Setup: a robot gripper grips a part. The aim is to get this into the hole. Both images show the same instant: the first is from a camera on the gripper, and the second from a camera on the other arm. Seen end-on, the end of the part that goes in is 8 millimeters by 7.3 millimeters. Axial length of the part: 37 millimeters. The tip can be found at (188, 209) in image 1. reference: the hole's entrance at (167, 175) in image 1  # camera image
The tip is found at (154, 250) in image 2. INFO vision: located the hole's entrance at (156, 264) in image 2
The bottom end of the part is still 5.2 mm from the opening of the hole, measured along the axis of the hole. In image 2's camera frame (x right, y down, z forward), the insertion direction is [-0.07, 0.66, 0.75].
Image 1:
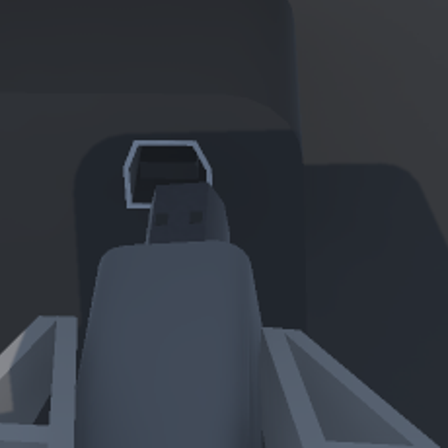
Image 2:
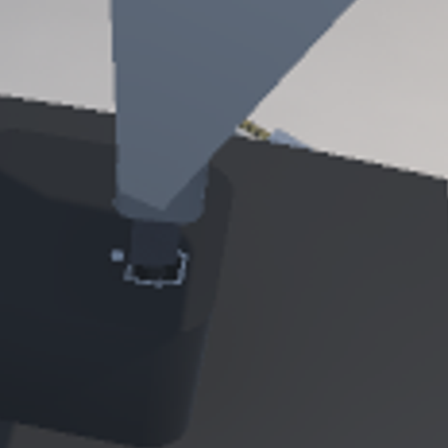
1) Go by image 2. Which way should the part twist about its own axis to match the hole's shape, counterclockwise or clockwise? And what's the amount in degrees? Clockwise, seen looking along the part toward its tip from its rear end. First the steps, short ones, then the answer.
Across its tip, its midline runs from (131, 248) to (176, 252)
Matched to the hole, that would run from (131, 246) to (176, 254)
So it's rolled about 6° counterclockwise
So: 6 degrees clockwise

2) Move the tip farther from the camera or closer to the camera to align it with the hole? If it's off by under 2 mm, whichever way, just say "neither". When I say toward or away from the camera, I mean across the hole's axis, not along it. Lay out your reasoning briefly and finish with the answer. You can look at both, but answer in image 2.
Image 2: tip at (154, 250), hole at (156, 264)
Image 1: tip at (188, 209), hole at (167, 175)
Let g be the gap along the axis, d the offset away from image 2's camera, and s the offset to the right in image 2
s ≈ -0.7 mm
In image 2 it looks 2.1 mm out along the axis: 0.73 g + 0.68 d = 2.1
In image 1 it looks 2.6 mm across the axis (right is positive): -0.97 d - 0.24 s = 2.6
Solving: g = 5.2 mm, d = -2.5 mm
So: Farther
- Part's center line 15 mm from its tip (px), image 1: (178, 315)
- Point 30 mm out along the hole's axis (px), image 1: (140, 388)
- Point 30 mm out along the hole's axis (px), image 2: (177, 114)
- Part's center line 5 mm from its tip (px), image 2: (156, 227)
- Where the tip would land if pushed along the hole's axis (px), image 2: (151, 274)
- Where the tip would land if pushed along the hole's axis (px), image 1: (191, 179)

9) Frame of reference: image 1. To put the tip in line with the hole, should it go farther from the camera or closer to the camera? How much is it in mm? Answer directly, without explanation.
0.2 mm closer

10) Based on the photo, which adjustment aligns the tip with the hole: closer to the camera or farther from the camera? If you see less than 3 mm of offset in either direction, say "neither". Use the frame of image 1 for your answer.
neither
